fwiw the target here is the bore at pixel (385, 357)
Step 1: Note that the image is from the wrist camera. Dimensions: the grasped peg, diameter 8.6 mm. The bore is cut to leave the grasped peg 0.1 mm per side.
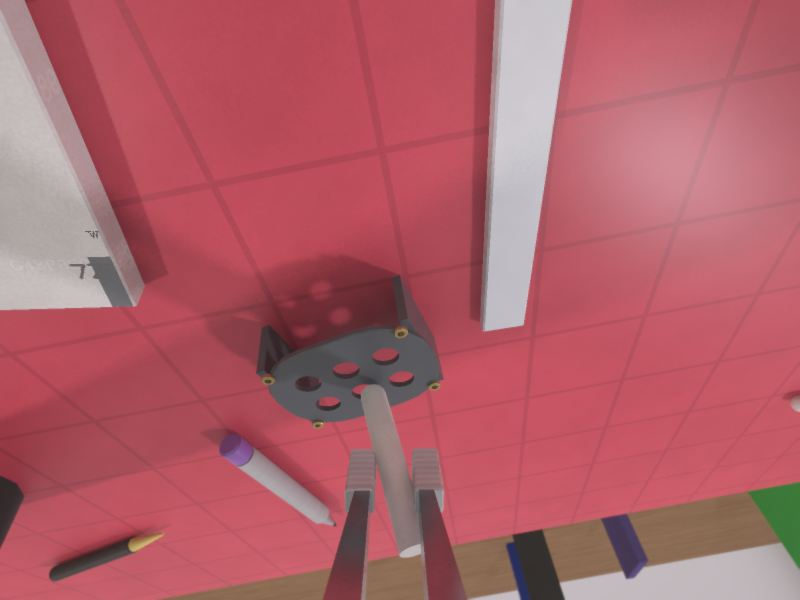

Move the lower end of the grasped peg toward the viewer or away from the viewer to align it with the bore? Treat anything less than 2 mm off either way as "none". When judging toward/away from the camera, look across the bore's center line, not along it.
Toward
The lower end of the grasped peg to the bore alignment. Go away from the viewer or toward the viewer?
Toward
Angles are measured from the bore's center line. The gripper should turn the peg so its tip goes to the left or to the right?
So the tip goes to the right.
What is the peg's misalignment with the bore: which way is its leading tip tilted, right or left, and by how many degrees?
Left, 8 degrees
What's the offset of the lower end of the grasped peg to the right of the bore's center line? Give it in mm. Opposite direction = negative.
-5.9
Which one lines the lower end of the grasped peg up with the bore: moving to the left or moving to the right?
Right
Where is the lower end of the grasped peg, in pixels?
(370, 386)
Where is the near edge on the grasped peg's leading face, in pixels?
(370, 383)
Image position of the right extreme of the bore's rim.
(399, 355)
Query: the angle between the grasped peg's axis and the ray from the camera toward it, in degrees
56°
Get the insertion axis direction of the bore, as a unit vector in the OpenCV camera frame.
[-0.12, -0.70, 0.71]
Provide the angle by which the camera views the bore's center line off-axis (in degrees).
52°
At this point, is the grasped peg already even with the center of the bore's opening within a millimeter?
Yes
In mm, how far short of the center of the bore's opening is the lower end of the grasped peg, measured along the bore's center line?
0.3 mm
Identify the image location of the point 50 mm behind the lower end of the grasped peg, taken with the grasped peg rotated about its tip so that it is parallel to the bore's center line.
(385, 544)
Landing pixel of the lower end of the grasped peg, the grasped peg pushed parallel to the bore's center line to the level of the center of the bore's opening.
(370, 386)
